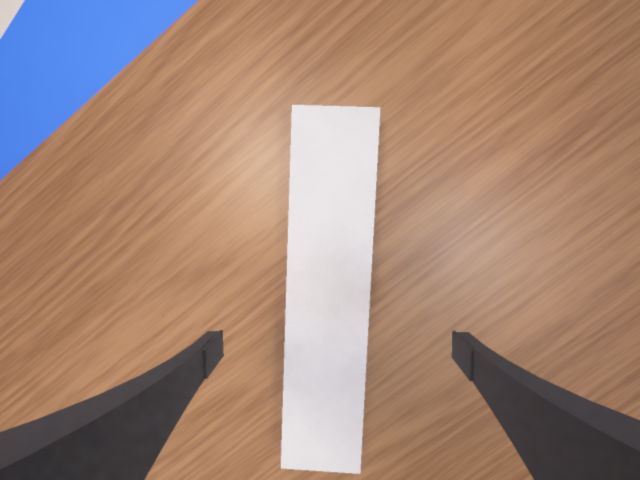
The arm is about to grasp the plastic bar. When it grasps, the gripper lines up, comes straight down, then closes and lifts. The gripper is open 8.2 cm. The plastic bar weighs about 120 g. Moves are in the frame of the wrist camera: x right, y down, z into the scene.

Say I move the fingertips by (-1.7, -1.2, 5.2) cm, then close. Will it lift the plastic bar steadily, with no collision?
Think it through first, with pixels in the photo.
Open fingertips: (218, 290) and (379, 290)
Their height above the table: 0.8 cm
Way in: clear.
The fingers overlap it by 1.2 cm from their tips.
Width at the pads: 3.9 cm
Once gripped, the pads press on it head-on.
Weight: about 120 g
Center of mass: (328, 293), 0.1 cm horizontally from the middle of where it's gripped
The pads can hold that.
Answer: Yes

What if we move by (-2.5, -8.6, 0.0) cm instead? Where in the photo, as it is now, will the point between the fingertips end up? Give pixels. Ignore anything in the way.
(265, 105)

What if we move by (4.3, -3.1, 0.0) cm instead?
(454, 257)

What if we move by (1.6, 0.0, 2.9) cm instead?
(369, 323)

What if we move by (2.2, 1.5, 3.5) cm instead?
(380, 352)
